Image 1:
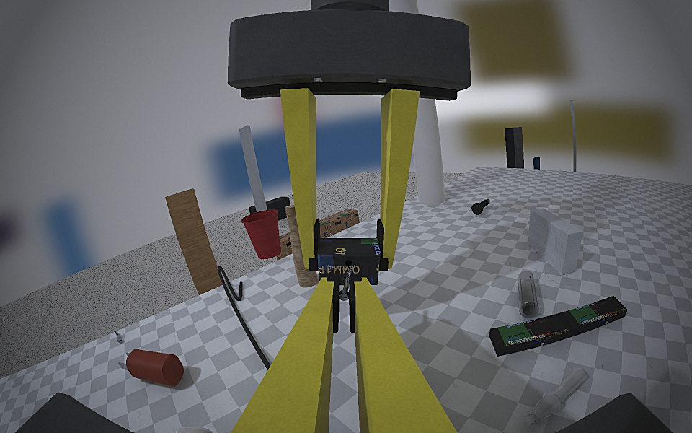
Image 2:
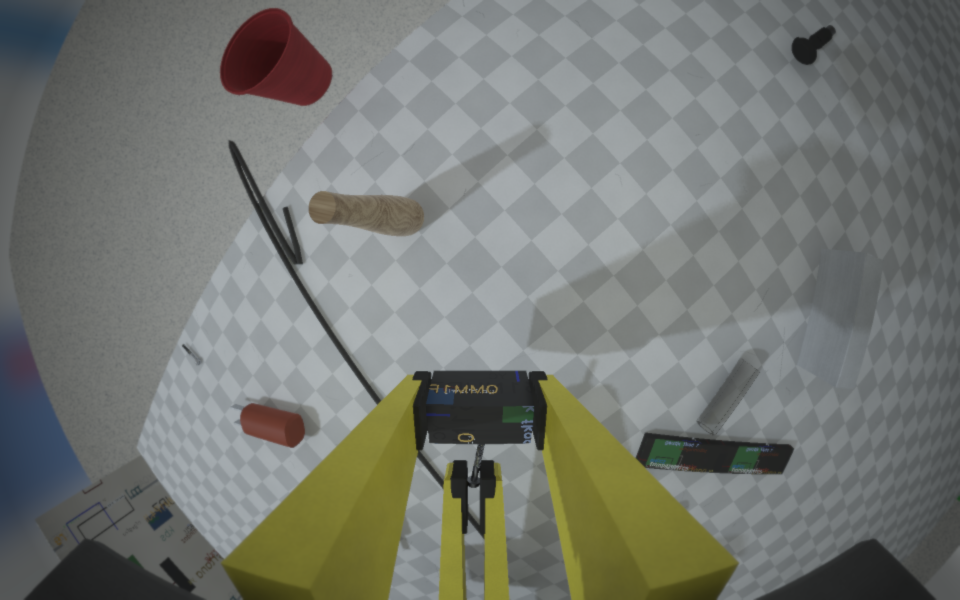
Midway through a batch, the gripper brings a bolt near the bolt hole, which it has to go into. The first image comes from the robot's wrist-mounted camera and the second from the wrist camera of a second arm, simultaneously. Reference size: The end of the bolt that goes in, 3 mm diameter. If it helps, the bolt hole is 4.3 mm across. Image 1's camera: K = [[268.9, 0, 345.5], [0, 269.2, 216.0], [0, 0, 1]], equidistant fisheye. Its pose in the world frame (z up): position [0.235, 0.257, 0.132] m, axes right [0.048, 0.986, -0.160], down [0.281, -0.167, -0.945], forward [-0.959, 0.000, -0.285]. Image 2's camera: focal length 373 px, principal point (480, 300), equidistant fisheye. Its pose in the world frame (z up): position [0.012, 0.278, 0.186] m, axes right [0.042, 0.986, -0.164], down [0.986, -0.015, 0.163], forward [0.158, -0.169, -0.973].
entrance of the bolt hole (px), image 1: (348, 263)
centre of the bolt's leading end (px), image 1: (349, 271)
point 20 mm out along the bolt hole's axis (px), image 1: (348, 284)
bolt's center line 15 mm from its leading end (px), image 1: (346, 286)
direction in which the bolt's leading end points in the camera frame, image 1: [0.15, -0.40, 0.91]
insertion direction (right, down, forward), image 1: [0.00, -0.44, 0.90]
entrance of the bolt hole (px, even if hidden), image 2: (479, 436)
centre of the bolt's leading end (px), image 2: (481, 443)
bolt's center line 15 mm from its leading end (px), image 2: (475, 469)
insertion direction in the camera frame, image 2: [0.00, -0.95, -0.32]
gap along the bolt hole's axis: 6 mm
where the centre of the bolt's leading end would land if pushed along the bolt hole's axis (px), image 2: (481, 432)
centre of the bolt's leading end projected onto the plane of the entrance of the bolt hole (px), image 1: (349, 266)
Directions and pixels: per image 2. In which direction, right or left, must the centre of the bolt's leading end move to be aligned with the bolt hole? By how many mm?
1 mm left
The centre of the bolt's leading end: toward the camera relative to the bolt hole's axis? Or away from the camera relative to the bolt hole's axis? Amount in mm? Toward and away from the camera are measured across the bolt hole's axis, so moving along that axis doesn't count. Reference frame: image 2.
2 mm away
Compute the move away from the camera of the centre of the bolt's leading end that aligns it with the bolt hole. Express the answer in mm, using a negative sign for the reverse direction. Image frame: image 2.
-2
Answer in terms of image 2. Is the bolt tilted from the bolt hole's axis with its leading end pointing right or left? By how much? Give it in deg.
9.0° right
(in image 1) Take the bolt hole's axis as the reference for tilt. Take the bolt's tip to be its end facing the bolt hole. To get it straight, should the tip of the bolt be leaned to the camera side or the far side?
Lean it 2.5° to the camera side.
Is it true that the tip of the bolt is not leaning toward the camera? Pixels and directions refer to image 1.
Yes
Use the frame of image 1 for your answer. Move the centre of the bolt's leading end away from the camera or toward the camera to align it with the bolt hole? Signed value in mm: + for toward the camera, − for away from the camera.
+2
